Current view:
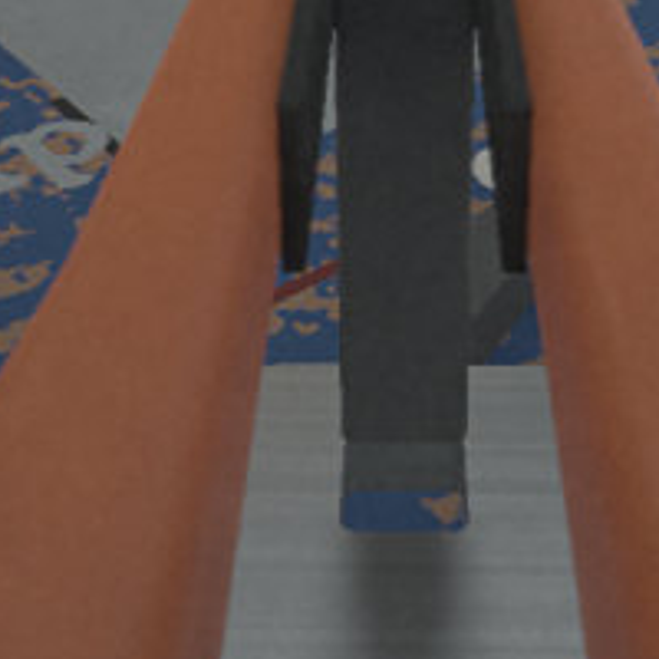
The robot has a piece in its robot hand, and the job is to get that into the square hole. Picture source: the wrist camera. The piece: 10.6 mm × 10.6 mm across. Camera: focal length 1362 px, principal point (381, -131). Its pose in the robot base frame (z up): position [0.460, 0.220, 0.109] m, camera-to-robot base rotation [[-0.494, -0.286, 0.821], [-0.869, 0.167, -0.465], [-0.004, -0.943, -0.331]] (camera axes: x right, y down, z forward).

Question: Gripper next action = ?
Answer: It's lined up and straight, so push it straight in.
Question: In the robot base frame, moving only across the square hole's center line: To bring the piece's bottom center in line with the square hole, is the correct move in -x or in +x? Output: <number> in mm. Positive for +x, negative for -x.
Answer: -0.3
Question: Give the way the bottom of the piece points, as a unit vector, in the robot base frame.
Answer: [0.00, 0.00, -1.00]
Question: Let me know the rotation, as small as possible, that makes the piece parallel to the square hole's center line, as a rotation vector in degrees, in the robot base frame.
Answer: [0, 0, 0]
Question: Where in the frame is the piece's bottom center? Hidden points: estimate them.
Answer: (404, 398)
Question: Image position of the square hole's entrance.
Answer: (404, 482)
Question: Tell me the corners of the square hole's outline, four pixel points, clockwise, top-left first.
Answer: (343, 436), (464, 437), (470, 532), (338, 531)
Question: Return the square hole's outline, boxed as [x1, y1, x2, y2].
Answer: [338, 436, 470, 532]
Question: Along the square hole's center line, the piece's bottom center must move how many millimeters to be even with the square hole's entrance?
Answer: 8.9 mm
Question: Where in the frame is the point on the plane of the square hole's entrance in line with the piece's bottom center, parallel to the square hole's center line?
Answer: (403, 479)
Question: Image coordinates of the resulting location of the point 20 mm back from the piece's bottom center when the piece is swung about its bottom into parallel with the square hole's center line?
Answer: (404, 201)
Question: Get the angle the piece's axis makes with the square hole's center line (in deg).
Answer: 0
